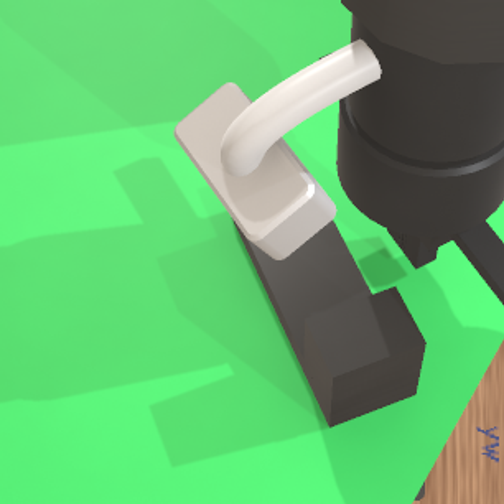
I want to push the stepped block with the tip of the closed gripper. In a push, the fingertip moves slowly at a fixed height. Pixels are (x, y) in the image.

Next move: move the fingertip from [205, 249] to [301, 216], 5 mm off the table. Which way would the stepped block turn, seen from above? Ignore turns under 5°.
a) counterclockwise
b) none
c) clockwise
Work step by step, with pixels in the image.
In the image, it goes mostly right.
The center of mass is at [335, 316]. Projected to the push's height, it's at [335, 327].
The push's line passes above the center of mass.
Pushing right, above the center of mass, turns it clockwise.
Answer: c
